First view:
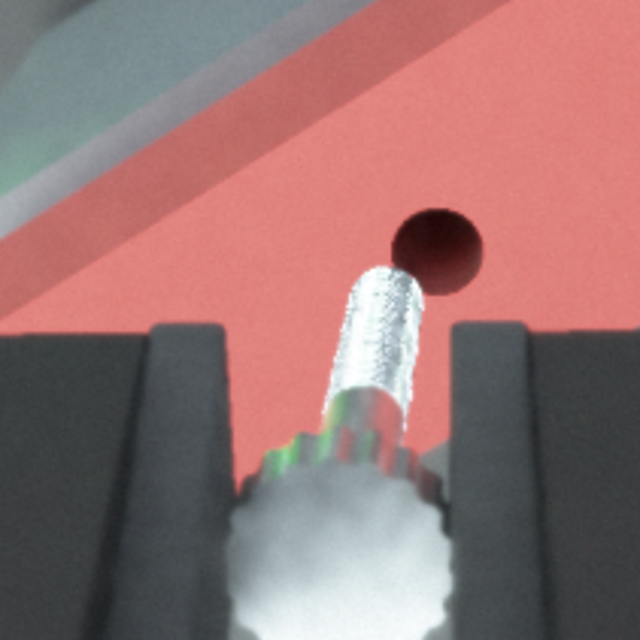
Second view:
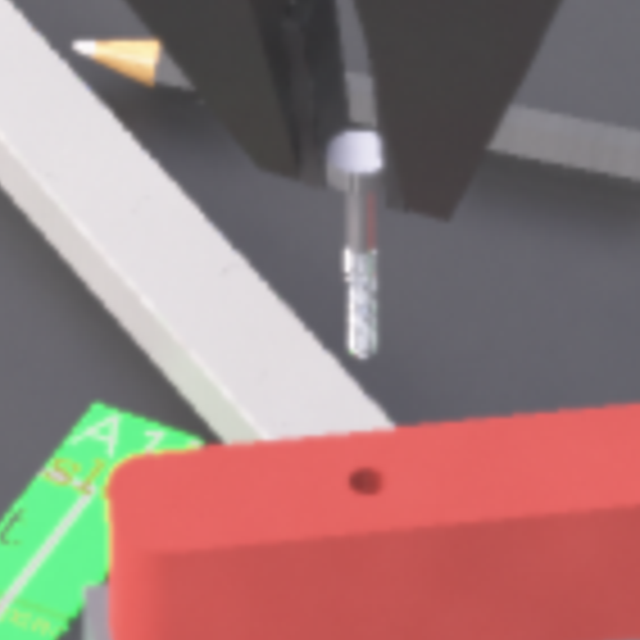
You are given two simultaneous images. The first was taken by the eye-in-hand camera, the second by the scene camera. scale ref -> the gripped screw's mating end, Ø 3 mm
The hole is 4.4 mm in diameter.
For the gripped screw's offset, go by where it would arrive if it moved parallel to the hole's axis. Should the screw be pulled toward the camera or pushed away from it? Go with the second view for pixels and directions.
pulled

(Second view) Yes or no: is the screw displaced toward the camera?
No

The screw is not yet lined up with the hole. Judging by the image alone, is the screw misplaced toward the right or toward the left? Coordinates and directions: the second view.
Toward the left

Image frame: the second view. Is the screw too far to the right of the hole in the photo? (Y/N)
N

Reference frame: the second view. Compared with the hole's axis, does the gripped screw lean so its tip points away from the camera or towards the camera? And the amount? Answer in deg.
towards, 0.8°

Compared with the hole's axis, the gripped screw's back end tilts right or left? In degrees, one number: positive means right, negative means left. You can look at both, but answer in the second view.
-2.7

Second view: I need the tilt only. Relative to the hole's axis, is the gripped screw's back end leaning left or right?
left
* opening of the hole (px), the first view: [437, 252]
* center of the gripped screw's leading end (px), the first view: [386, 299]
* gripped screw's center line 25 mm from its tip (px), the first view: [340, 550]
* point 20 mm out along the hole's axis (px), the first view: [443, 399]
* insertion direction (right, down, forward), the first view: [0.05, -0.28, 0.96]
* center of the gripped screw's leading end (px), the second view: [363, 348]
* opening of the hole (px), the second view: [367, 481]
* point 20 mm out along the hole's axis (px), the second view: [373, 342]
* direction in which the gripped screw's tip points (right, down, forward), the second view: [-0.02, 0.68, 0.73]
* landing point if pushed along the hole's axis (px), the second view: [358, 459]
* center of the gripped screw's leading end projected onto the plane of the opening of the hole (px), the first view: [389, 193]

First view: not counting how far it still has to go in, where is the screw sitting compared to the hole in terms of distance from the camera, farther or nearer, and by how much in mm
nearer, 3 mm

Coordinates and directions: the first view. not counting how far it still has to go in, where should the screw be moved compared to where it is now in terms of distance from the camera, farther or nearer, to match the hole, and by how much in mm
farther, 3 mm
